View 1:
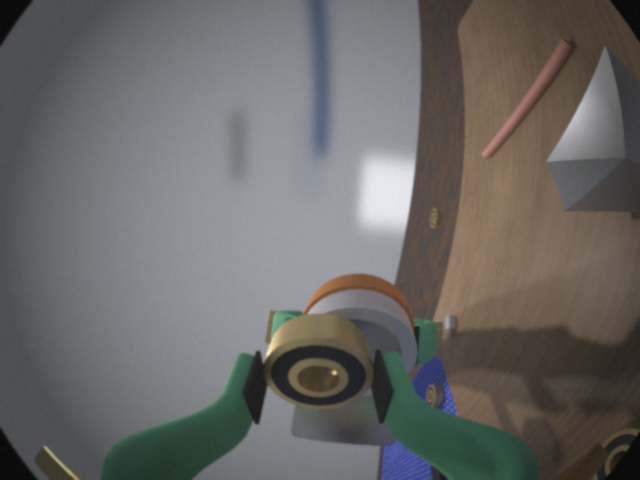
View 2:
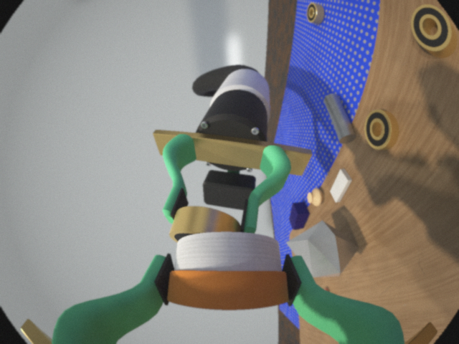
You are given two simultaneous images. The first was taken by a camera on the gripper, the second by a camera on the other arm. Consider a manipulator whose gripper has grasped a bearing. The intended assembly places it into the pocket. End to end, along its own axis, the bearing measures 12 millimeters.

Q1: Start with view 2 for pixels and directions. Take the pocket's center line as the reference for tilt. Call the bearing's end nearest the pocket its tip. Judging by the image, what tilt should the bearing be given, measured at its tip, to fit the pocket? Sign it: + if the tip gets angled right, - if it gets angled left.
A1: 7.7°
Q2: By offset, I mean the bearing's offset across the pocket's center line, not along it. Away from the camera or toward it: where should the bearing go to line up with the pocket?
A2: Toward it
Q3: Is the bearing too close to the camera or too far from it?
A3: Too far
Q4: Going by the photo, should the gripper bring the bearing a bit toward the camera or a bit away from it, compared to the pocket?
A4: A bit toward the camera, 5.3 mm.
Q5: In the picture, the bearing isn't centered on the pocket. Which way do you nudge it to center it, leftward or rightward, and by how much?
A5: Rightward, 11.8 mm
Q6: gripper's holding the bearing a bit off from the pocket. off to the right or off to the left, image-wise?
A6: to the left
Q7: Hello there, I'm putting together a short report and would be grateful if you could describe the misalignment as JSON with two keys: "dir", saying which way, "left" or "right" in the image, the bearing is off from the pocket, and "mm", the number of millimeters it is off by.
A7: {"dir": "left", "mm": 11.8}
